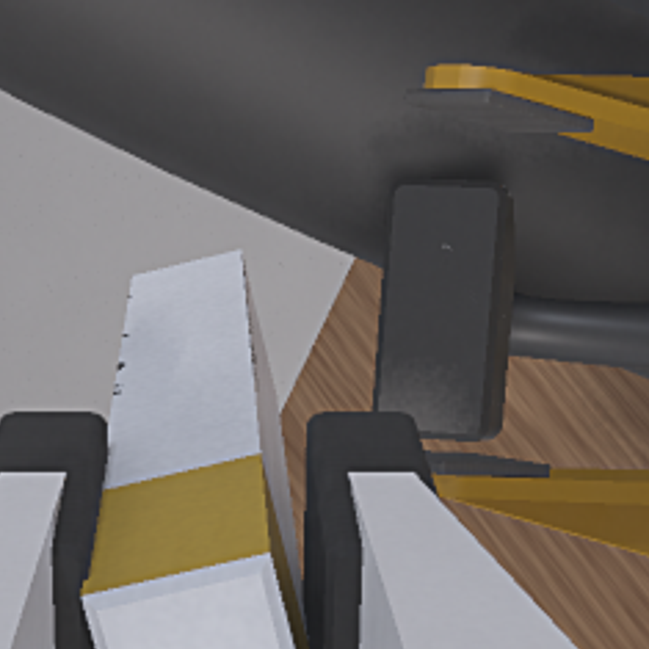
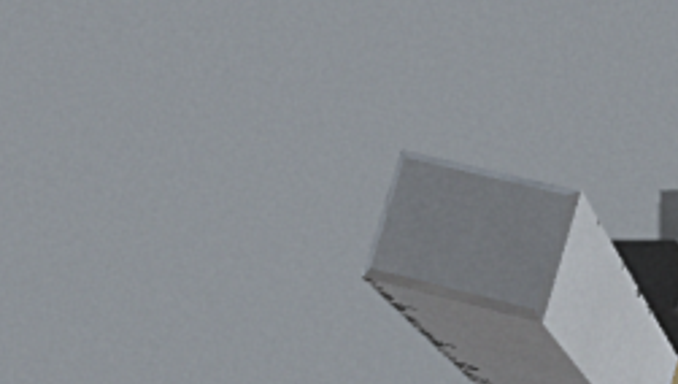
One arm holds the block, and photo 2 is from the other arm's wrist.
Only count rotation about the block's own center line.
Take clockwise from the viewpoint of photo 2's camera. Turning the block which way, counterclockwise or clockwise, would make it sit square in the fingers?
Counterclockwise
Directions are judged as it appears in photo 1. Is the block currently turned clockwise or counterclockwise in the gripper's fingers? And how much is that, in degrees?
14 degrees counterclockwise
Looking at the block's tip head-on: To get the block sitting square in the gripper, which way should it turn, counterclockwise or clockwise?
Counterclockwise
